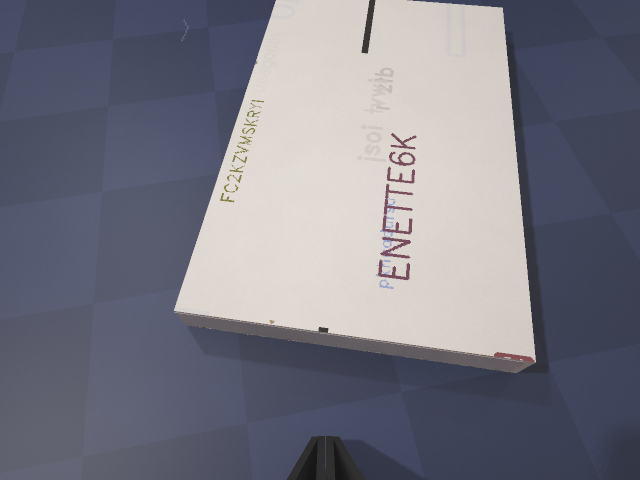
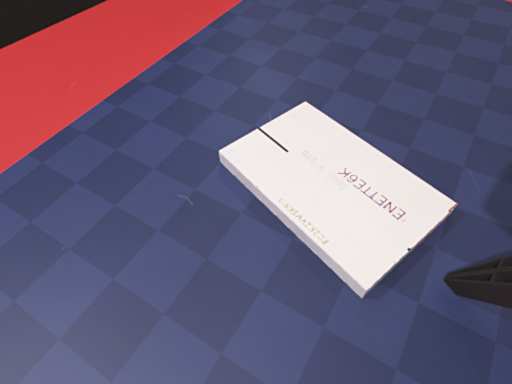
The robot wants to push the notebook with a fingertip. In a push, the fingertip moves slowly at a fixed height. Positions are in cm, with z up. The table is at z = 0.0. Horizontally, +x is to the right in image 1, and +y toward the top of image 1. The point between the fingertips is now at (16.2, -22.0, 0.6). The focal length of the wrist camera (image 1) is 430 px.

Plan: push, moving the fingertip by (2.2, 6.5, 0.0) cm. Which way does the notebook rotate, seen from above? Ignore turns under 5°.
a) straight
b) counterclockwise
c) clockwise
b

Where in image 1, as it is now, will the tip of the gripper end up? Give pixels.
(397, 212)

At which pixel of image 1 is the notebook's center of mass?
(371, 139)

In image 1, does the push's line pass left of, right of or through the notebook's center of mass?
Right of it
